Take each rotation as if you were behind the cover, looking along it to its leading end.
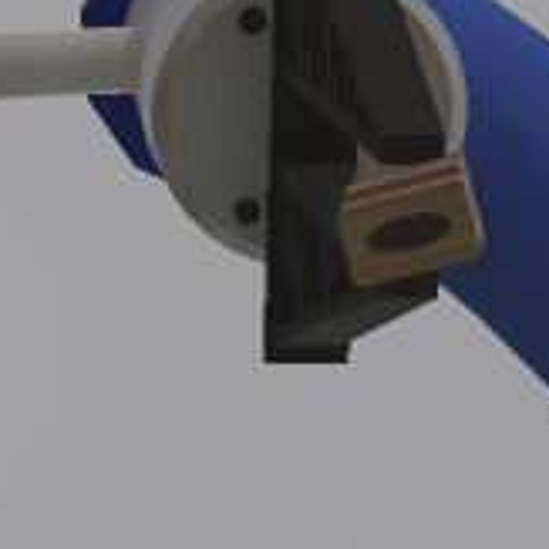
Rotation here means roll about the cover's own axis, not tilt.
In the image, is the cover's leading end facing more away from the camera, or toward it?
Toward
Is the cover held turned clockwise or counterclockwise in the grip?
Clockwise
